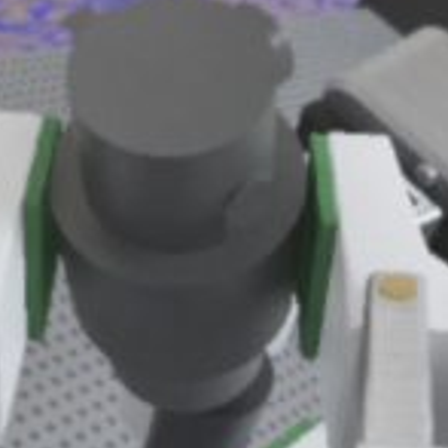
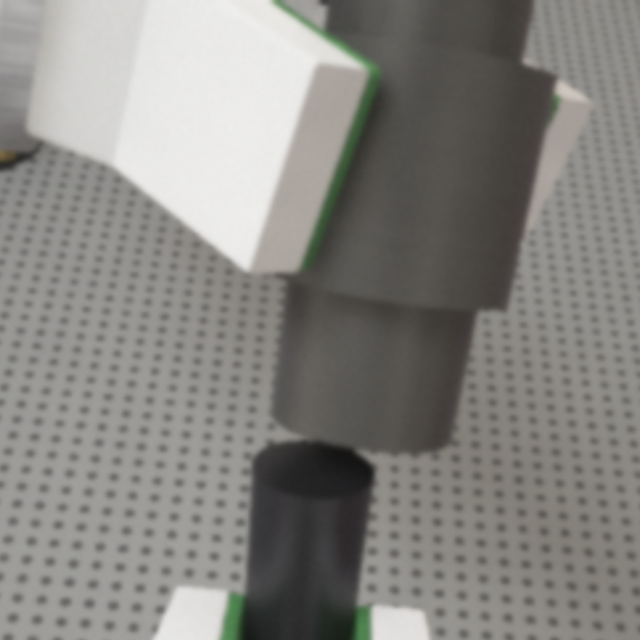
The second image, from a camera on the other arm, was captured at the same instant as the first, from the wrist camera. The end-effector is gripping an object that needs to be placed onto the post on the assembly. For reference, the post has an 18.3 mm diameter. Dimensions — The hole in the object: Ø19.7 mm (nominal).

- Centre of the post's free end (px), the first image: [221, 369]
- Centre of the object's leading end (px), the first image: [185, 336]
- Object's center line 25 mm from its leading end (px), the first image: [181, 258]
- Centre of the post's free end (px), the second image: [313, 468]
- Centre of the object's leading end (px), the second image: [360, 427]
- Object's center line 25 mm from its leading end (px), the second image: [390, 246]
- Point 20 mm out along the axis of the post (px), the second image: [326, 335]
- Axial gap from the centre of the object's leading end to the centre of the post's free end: 5 mm
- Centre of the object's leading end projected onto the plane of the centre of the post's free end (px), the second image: [356, 459]
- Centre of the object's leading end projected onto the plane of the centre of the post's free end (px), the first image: [180, 353]
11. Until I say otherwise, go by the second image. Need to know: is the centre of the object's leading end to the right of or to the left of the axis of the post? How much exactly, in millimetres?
6 mm right
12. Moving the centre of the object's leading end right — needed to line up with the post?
No
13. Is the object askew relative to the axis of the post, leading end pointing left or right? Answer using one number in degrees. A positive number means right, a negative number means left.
-2
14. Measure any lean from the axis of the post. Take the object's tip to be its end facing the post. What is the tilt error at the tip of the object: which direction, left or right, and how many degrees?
Left, 2°
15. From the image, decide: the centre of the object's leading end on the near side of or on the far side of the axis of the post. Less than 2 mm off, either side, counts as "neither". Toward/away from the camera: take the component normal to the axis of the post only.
Far side
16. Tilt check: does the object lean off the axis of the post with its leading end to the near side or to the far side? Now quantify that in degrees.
12 deg to the near side
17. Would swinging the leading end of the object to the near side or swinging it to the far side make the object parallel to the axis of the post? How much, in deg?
12 deg to the far side
